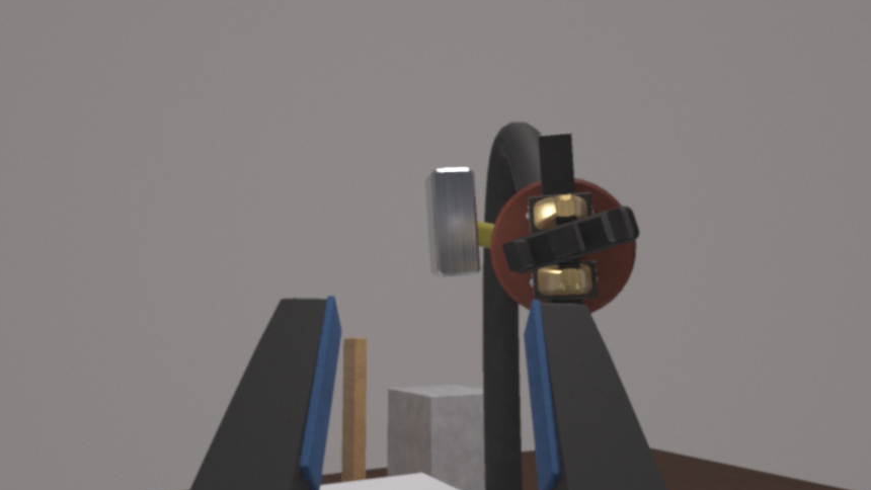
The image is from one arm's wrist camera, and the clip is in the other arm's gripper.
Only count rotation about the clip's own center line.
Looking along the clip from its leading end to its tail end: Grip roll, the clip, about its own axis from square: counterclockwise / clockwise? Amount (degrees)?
Counterclockwise, 14 deg

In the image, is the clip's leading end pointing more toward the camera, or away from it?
Toward

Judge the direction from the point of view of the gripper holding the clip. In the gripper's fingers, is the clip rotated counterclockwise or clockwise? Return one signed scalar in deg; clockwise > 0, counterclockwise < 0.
+14

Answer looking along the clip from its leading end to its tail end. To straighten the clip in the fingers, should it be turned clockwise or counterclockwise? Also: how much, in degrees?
Clockwise, 14 deg

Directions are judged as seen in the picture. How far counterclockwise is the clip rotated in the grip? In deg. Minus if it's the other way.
+14
